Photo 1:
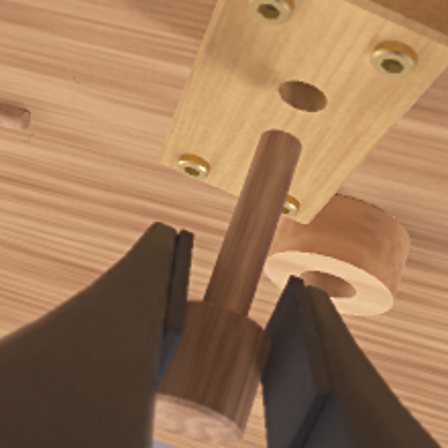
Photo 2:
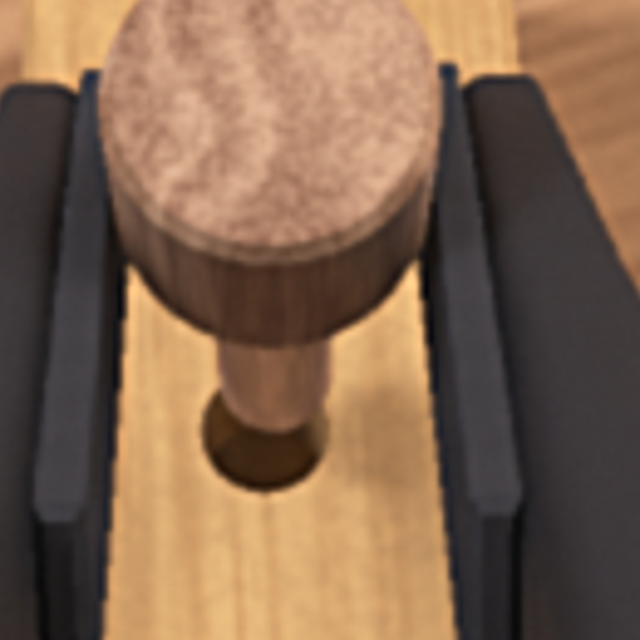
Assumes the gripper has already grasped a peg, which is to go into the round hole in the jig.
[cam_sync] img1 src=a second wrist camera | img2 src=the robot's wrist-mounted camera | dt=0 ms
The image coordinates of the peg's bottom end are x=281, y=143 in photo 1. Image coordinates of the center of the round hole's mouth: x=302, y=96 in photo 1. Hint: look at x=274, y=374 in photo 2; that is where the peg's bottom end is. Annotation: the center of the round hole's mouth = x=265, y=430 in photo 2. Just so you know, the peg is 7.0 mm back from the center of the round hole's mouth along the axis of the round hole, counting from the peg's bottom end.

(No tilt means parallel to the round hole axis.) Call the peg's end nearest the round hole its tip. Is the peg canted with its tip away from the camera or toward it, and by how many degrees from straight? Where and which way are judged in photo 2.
Tip away from the camera, 4°
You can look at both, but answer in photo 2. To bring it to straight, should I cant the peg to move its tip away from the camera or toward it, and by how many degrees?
Tip toward the camera, 4°
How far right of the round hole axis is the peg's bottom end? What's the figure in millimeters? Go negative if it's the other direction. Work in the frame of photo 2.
+0.5
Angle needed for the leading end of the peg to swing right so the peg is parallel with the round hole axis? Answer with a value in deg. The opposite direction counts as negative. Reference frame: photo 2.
0
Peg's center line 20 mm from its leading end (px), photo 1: x=231, y=288
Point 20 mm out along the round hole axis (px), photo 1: x=251, y=238
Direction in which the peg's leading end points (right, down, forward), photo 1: [0.30, -0.84, 0.45]
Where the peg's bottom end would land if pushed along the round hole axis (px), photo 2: x=274, y=424
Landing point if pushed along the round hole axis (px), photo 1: x=298, y=96
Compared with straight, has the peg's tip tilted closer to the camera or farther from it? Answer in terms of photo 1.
Farther from the camera.
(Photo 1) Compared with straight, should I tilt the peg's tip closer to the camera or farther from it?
Closer to the camera.
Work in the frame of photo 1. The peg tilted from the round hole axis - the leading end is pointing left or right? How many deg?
1° left
